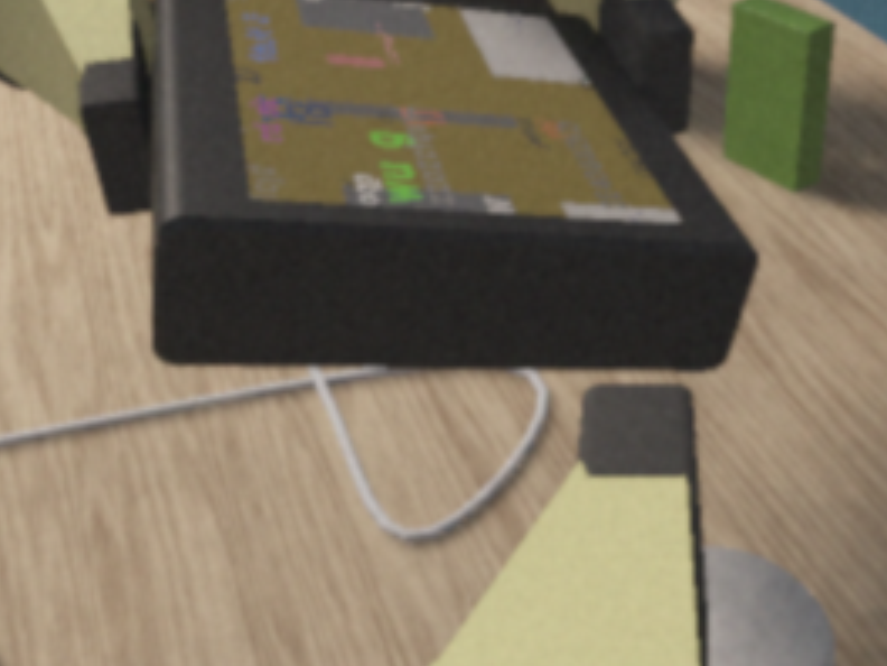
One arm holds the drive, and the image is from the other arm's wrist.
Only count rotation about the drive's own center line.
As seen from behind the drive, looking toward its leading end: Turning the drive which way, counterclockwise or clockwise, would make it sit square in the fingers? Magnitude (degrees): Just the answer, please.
Clockwise, 14°
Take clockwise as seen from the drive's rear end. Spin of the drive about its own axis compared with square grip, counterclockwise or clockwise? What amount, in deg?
Counterclockwise, 14°
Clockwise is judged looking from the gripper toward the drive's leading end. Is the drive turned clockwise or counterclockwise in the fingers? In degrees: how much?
Counterclockwise, 14°
